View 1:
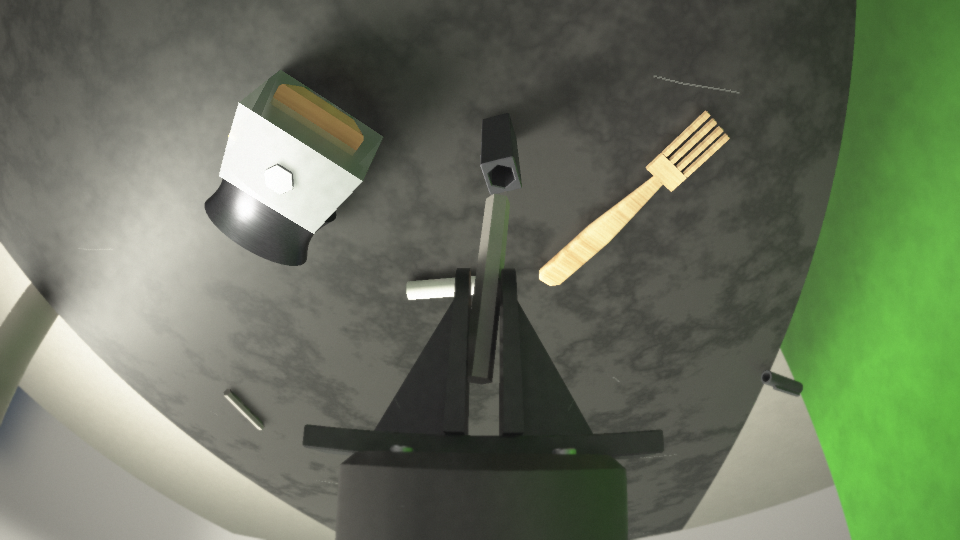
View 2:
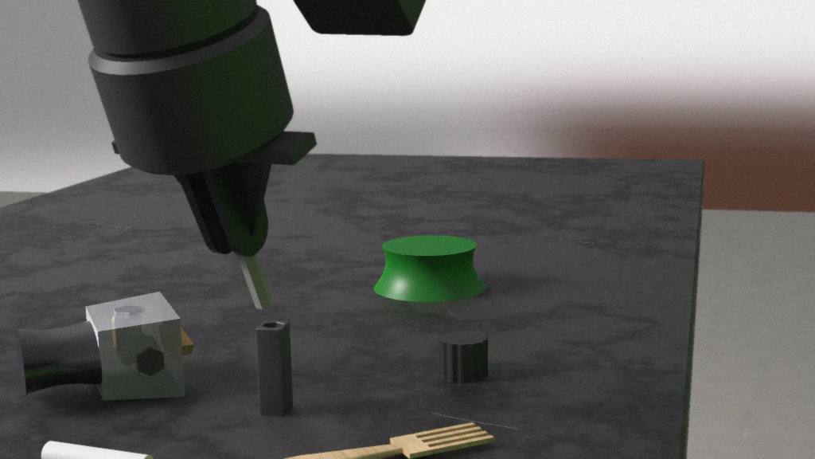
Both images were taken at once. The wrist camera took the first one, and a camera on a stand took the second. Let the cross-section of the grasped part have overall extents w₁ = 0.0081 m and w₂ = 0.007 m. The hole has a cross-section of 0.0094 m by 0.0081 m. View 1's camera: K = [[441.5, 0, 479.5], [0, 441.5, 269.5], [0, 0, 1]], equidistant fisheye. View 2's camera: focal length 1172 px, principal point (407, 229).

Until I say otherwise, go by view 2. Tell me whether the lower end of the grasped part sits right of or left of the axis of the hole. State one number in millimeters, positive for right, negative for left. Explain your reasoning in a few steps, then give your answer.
Tip at (264, 304), hole at (272, 324)
Gap along the axis ≈ 9.8 mm
Pushed straight in, it lands at (265, 326)
Its miss has a component of 7.2 px left
Scale that way ≈ 2.33 px/mm
Offset = 7.2 / 2.33 = 3.1 mm
Answer: -3.1
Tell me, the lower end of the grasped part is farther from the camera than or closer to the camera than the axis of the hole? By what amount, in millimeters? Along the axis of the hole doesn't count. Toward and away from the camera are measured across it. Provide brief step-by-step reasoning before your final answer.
View 2: tip at (264, 304), hole at (272, 324)
View 1: tip at (498, 201), hole at (501, 176)
Let g be the gap along the axis, d the offset away from view 2's camera, and s the offset to the right in view 2
s ≈ -3.1 mm
In view 2 it looks 8.8 mm out along the axis: 0.96 g + 0.27 d = 8.8
In view 1 it looks 7.9 mm out along the axis: 0.5 g - 0.73 d - 0.46 s = 7.9
Solving: g = 9.8 mm, d = -2.2 mm
Answer: 2.2 mm closer
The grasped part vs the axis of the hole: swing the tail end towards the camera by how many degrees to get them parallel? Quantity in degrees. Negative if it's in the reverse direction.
-12
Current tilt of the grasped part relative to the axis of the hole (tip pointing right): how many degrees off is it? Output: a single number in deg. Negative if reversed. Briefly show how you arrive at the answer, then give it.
Tip at (264, 304)
20 mm back along its center line: (250, 264)
If it were straight, that would be at (262, 259)
The difference has a component of 12.3 px left
At about 2.37 px/mm, that's 12.3 / 2.37 = 5.2 mm
Its tail end leans asin(5.2 / 20) = 15° that way, so its tip points right
Answer: 15
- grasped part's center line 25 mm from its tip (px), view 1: (490, 267)
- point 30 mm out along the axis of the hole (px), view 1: (503, 229)
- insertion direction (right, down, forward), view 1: [0.02, -0.67, 0.74]
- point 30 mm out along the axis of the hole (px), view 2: (269, 257)
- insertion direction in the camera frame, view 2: [0.02, 0.98, 0.20]
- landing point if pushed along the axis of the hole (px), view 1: (497, 185)
